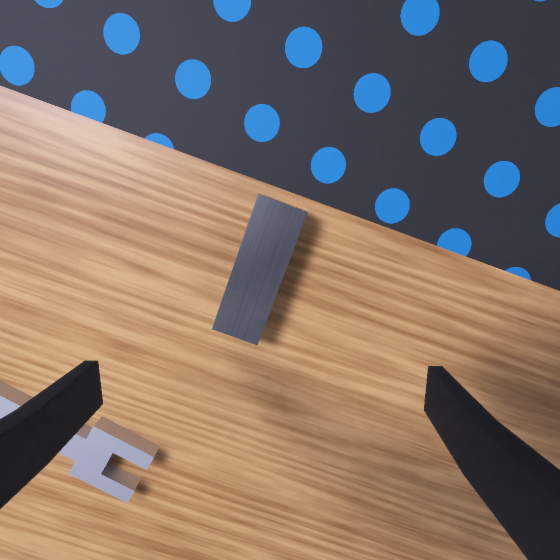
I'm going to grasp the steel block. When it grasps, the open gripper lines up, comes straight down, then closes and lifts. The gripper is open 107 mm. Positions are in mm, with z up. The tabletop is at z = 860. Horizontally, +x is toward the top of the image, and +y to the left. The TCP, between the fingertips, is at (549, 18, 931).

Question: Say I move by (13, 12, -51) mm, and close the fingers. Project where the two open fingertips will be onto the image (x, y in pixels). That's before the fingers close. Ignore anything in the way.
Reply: (129, 302) and (362, 304)

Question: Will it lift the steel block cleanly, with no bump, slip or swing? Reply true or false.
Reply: false
